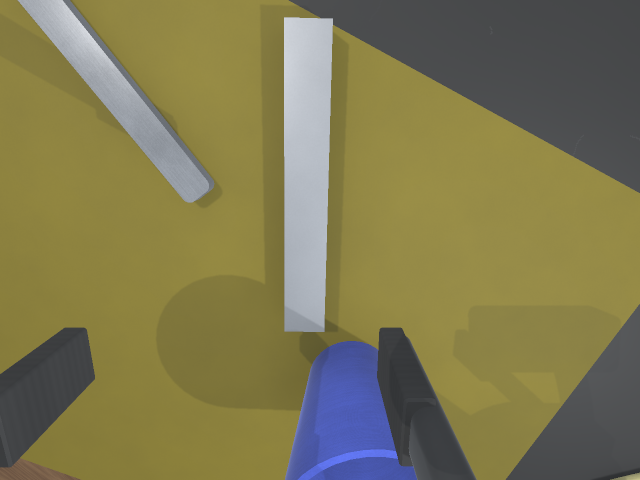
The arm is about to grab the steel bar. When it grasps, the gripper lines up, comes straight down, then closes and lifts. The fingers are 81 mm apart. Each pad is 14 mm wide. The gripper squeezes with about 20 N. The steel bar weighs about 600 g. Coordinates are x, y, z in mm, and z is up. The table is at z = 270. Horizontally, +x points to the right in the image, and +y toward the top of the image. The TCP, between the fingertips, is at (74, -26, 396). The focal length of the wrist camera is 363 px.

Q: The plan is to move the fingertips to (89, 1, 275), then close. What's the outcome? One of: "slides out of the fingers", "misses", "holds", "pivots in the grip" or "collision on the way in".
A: holds

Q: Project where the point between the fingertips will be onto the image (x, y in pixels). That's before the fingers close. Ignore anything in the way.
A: (302, 198)

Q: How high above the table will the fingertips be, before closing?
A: 5 mm
